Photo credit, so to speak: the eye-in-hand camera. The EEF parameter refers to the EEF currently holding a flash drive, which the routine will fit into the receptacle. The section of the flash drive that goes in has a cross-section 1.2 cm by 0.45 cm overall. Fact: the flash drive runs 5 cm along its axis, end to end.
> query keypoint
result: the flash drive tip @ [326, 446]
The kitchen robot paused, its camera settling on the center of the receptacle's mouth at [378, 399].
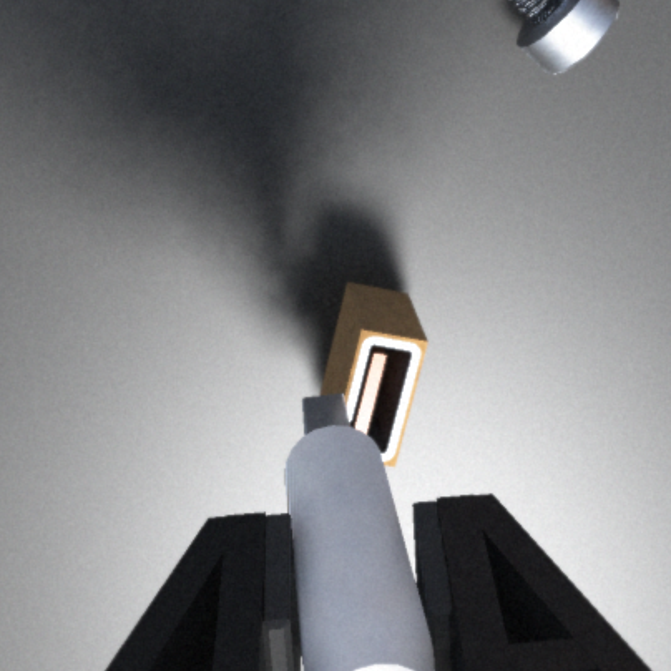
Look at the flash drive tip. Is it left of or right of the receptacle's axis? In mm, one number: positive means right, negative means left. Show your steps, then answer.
Tip at [326, 446], receptacle at [378, 399]
Gap along the axis ≈ 1.8 mm
Pushed straight in, it lands at [324, 439]
Its miss has a component of 61.4 px left
Scale that way ≈ 9.27 px/mm
Offset = 61.4 / 9.27 = 6.6 mm
Final answer: -6.6
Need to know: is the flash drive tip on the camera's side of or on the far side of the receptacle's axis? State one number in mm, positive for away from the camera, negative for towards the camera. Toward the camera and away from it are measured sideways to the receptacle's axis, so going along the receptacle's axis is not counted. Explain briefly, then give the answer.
Tip at [326, 446], receptacle at [378, 399]
Gap along the axis ≈ 1.8 mm
Pushed straight in, it lands at [324, 439]
Its miss has a component of 24.9 px away from the camera
Scale that way ≈ 8.47 px/mm
Offset = 24.9 / 8.47 = 2.9 mm
Final answer: 2.9
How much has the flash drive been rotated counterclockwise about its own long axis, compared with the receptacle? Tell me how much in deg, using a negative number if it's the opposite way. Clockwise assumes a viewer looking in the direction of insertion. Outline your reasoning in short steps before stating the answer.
Across its tip, its midline runs from [305, 449] to [347, 444]
Matched to the receptacle, that would run from [305, 443] to [346, 450]
So it's rolled about 17° counterclockwise
Final answer: 17
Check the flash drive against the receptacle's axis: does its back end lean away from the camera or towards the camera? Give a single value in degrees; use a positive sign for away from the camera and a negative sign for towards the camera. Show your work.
If it were straight, the flash drive would be seen about 27° from end-on
It's seen about 26° from end-on
Its back end leans 27 - 26 = 1° towards the camera, so its tip points away from the camera
Final answer: -1
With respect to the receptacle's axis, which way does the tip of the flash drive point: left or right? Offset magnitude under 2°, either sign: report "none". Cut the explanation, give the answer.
none
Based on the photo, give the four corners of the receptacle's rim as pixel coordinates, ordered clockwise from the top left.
[370, 342], [413, 350], [386, 454], [343, 447]
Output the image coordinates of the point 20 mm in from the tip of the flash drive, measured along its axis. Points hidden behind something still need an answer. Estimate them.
[343, 541]
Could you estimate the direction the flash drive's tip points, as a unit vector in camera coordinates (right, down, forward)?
[-0.14, -0.19, 0.97]
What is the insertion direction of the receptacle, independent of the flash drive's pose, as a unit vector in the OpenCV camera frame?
[-0.15, -0.21, 0.97]
